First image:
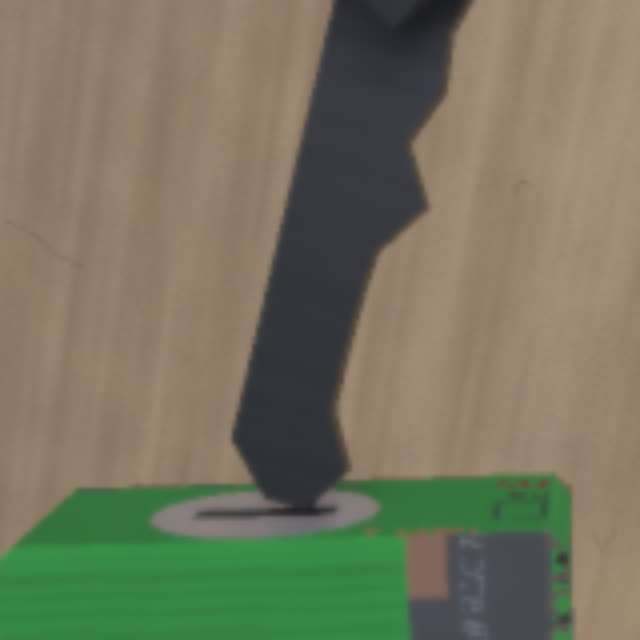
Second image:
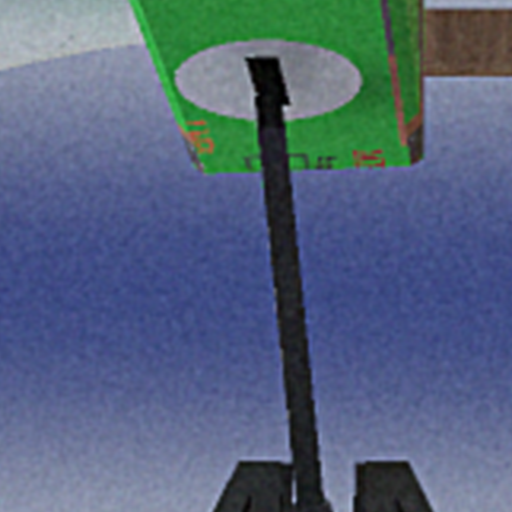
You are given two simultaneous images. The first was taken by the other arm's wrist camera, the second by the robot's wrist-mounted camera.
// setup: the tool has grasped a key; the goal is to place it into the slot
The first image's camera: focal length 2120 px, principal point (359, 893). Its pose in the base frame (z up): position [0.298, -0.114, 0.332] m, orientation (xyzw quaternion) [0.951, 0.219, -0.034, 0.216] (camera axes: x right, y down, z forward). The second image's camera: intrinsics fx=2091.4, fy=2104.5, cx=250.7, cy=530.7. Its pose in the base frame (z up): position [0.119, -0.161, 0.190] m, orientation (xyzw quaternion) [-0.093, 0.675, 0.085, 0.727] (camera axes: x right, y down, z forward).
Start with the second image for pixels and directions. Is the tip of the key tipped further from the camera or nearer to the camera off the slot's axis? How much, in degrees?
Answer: 16 deg nearer
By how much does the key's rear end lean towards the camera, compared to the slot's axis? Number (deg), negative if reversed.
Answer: -16
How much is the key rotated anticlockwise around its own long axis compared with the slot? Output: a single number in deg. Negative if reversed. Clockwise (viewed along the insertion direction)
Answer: -6
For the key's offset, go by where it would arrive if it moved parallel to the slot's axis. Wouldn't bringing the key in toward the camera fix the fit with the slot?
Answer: Yes
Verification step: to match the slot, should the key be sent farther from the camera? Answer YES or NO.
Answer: NO
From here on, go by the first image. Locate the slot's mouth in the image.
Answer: (265, 513)
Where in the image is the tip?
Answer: (288, 503)
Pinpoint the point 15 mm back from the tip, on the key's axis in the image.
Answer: (347, 263)
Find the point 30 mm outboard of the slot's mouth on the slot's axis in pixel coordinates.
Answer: (230, 1)
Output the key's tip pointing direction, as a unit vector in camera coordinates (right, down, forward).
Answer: [-0.25, 0.92, 0.31]
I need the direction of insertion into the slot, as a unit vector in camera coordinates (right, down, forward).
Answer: [0.05, 0.93, 0.37]
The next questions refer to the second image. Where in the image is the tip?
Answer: (267, 97)
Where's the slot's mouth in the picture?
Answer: (268, 81)
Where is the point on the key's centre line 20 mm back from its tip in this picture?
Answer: (293, 350)
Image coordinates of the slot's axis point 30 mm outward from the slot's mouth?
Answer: (263, 452)
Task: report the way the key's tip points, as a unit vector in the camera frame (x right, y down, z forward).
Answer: [-0.11, -0.99, -0.06]
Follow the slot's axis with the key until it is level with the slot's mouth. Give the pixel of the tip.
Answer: (267, 89)
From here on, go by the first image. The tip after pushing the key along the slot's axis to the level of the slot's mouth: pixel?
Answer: (288, 513)
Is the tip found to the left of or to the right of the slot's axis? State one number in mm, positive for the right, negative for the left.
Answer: 1.5
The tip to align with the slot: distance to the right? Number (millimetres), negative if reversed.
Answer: -1.5
